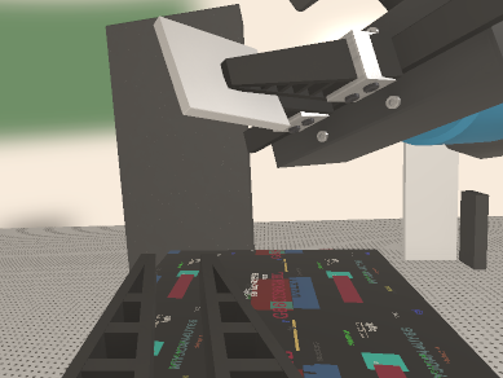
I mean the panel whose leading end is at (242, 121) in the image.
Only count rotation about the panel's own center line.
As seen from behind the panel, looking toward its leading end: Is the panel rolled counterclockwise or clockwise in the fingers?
counterclockwise
